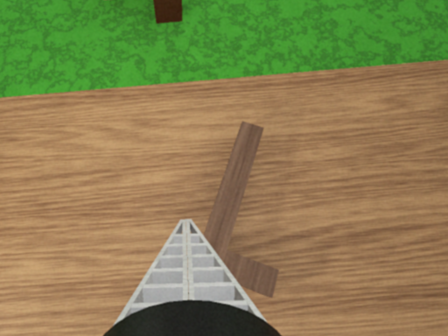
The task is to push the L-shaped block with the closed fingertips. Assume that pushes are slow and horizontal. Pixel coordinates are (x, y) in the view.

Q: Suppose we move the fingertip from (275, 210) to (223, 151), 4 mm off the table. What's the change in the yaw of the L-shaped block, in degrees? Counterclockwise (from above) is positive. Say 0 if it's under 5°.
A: 21
